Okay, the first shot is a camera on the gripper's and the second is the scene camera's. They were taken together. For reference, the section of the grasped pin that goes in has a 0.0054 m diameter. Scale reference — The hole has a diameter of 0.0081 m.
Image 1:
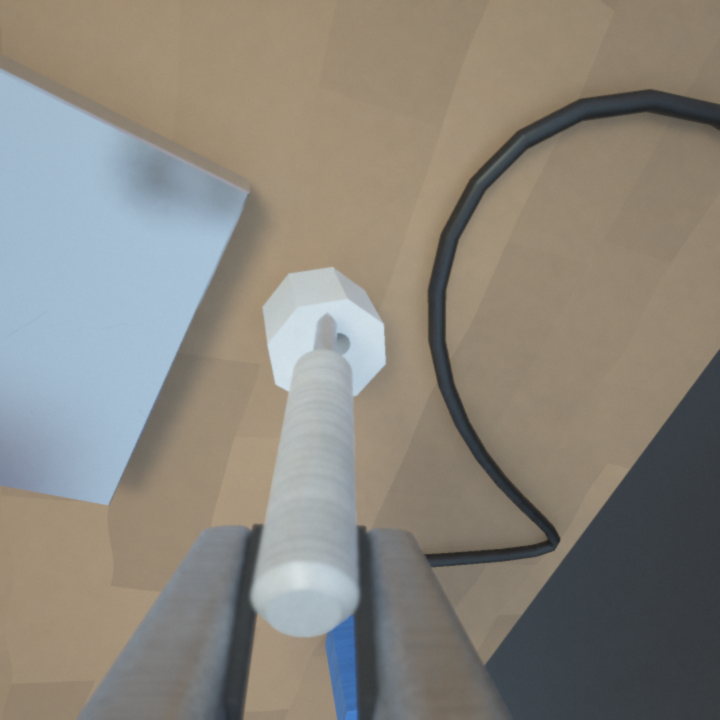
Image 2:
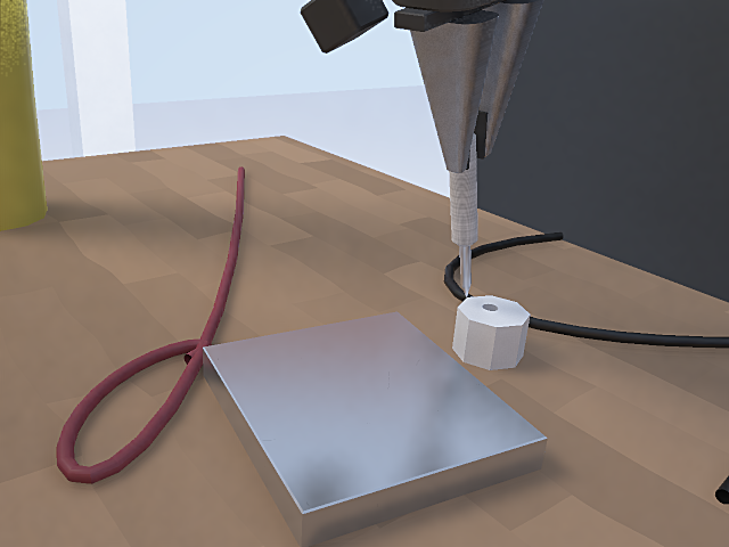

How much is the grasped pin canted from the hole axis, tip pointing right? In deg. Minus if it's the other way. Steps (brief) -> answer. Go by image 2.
Tip at [466, 296]
50 mm back along its center line: [463, 208]
If it were straight, that would be at [478, 203]
The difference has a component of 13.7 px left
At about 2.09 px/mm, that's 13.7 / 2.09 = 6.6 mm
Its back end leans asin(6.6 / 50) = 8° that way, so its tip points right
Answer: 8

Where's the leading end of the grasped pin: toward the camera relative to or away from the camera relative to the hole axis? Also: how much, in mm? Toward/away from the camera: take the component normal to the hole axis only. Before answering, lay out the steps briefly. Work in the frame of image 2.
Image 2: tip at [466, 296], hole at [490, 307]
Image 1: tip at [327, 313], hole at [336, 345]
Let g be the gap along the axis, d the offset away from image 2's camera, and s the offset to the right in image 2
s ≈ -12.7 mm
In image 2 it looks 3.8 mm out along the axis: 0.91 g + 0.42 d + 0.01 s = 3.8
In image 1 it looks 0.6 mm across the axis (right is positive): 1.0 d + 0.08 s = 0.6
Solving: g = 3.6 mm, d = 1.6 mm
Answer: Away, 1.6 mm

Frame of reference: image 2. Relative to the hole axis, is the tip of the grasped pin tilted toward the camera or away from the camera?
Away
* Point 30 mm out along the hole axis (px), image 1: [359, 406]
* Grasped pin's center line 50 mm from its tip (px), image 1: [319, 421]
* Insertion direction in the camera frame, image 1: [-0.22, -0.52, 0.83]
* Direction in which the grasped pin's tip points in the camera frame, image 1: [-0.03, -0.47, 0.88]
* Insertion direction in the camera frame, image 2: [-0.06, 0.92, 0.40]
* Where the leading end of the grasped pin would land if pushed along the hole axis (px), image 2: [465, 302]
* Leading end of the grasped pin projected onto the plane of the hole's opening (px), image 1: [325, 307]

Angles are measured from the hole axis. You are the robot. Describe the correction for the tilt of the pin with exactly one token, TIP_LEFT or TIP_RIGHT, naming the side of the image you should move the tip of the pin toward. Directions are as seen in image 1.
TIP_LEFT

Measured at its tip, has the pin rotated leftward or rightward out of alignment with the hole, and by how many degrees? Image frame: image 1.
Rightward, 10°
